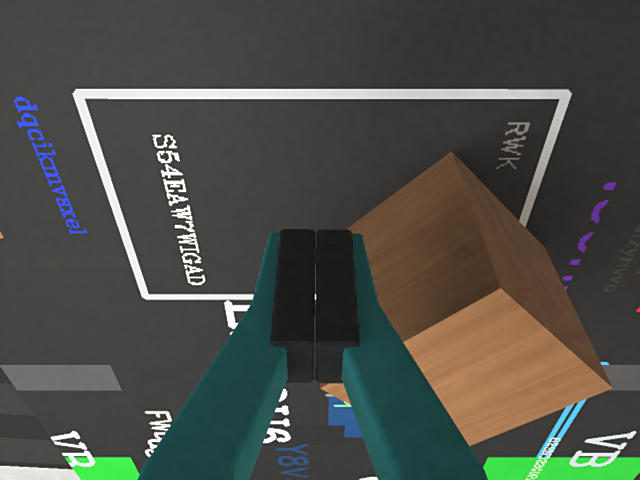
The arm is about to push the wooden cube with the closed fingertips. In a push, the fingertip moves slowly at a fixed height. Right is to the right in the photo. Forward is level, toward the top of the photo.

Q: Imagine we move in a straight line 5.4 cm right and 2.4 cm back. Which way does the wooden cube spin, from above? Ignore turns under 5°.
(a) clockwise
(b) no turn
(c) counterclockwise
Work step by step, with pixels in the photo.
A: The push goes from (315, 249) to (518, 315).
In the photo, it goes mostly right.
The center of mass is at (447, 309). Projected to the push's height, it's at (462, 373).
The push's line passes above the center of mass.
Pushing right, above the center of mass, turns it clockwise.
Answer: a

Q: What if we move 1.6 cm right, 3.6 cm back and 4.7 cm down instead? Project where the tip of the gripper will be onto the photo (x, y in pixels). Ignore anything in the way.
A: (364, 233)

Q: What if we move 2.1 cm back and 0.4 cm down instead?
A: (316, 295)

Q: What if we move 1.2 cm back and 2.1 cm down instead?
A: (316, 229)

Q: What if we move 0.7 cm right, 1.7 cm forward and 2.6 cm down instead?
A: (345, 127)
